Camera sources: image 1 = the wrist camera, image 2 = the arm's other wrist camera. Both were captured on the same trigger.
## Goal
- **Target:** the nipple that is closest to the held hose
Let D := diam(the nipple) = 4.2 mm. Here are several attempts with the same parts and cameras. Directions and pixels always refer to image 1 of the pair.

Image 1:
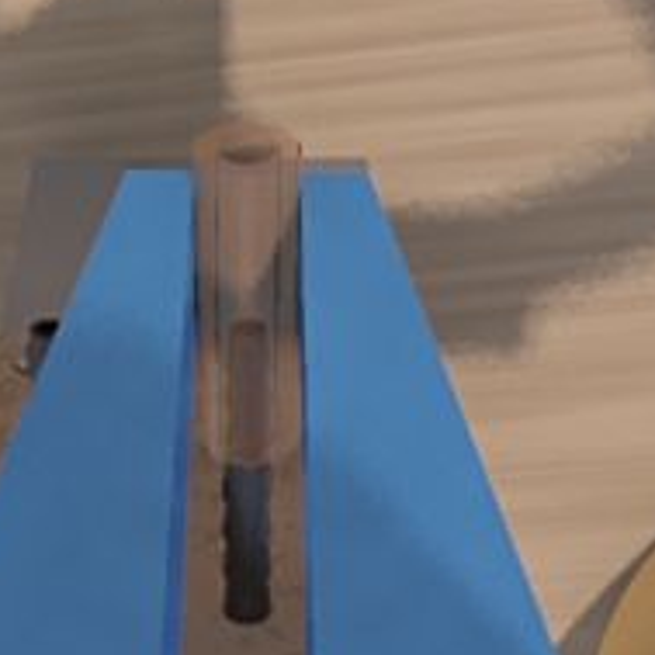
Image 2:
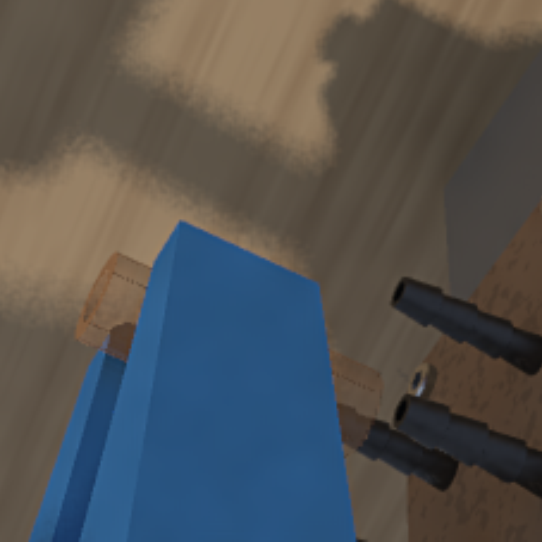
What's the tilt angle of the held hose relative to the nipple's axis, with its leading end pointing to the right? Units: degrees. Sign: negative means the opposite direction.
0
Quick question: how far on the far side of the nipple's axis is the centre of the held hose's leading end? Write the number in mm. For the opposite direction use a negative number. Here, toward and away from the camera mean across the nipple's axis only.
-3.1
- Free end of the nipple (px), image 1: x=246, y=453

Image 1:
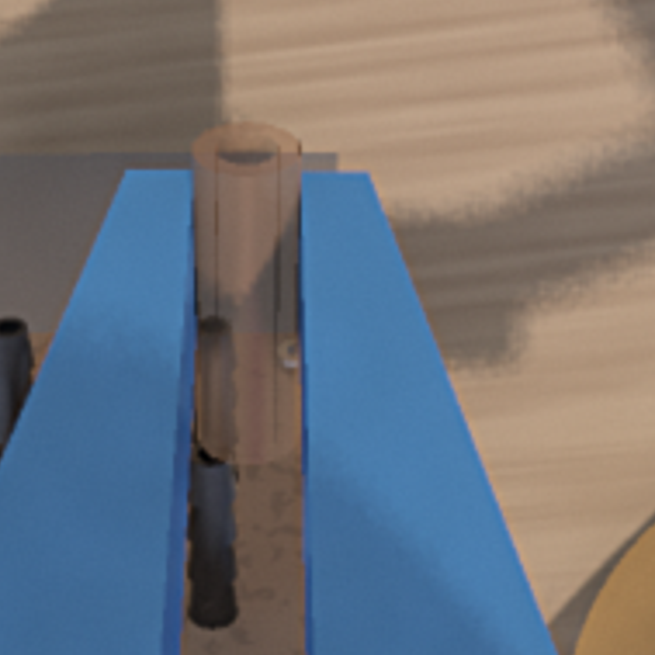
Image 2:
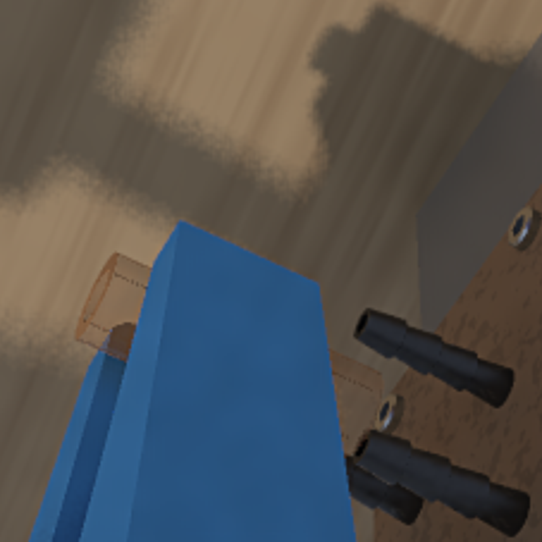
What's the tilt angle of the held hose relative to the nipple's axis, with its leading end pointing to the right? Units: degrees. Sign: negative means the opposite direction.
0
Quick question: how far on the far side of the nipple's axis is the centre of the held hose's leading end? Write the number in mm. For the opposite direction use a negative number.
0.1
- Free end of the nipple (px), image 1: x=210, y=454

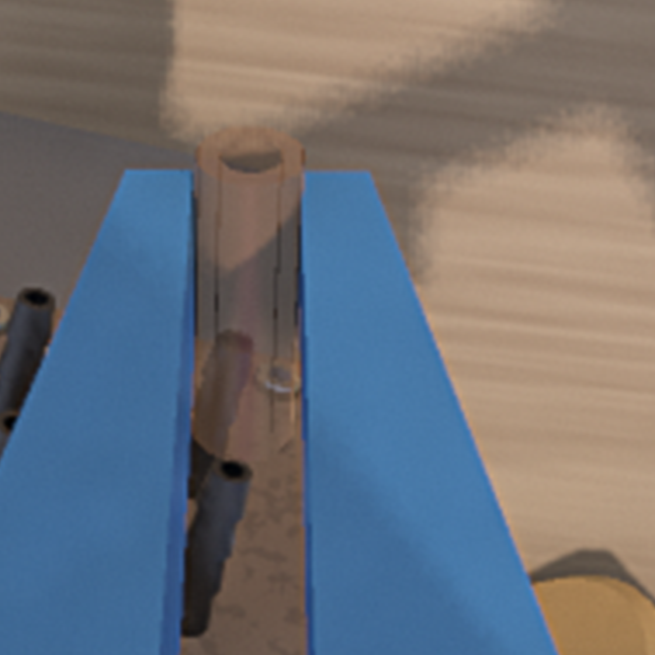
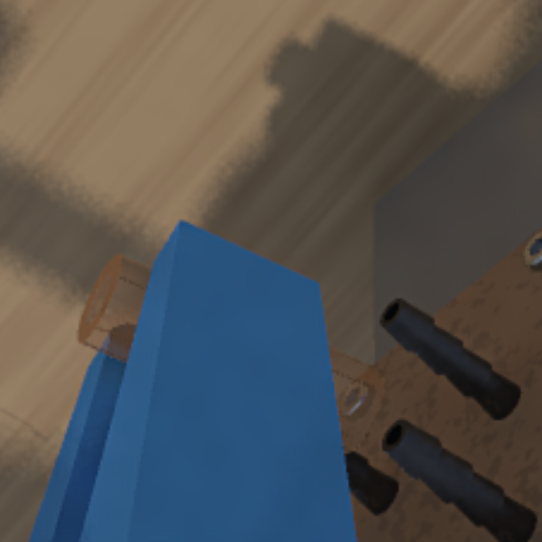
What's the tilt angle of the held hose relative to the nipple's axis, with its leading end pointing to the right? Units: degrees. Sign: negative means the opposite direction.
12
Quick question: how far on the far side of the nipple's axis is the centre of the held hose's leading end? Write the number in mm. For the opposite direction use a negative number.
0.1
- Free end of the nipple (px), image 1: x=232, y=469
